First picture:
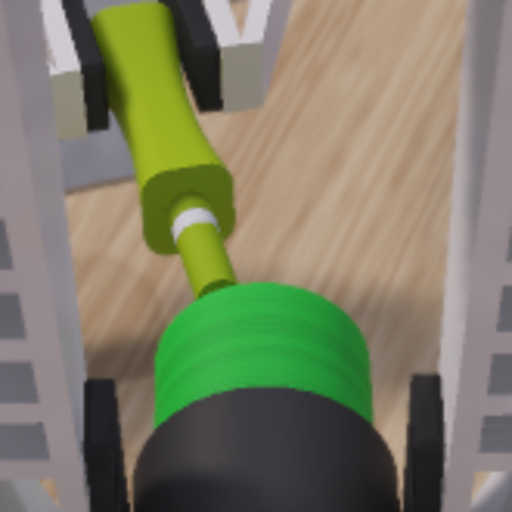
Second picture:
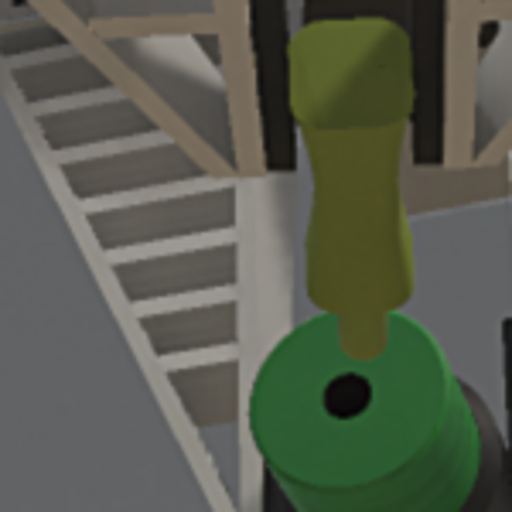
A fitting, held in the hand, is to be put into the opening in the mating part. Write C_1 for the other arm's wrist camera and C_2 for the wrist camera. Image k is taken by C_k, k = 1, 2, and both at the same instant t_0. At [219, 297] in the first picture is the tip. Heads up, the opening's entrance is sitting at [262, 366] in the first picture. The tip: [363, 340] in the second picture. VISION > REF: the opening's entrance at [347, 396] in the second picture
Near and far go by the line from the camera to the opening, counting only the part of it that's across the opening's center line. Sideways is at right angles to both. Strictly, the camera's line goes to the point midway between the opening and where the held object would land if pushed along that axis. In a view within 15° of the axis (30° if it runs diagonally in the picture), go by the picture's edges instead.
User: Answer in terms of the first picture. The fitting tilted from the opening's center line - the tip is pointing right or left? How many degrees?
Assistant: 13.2° right
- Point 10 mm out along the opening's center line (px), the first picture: [260, 277]
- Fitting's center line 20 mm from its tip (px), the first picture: [161, 134]
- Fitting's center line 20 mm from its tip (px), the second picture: [355, 182]
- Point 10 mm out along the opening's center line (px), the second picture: [312, 333]
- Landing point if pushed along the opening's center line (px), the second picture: [388, 388]
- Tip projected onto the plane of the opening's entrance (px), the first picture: [219, 366]
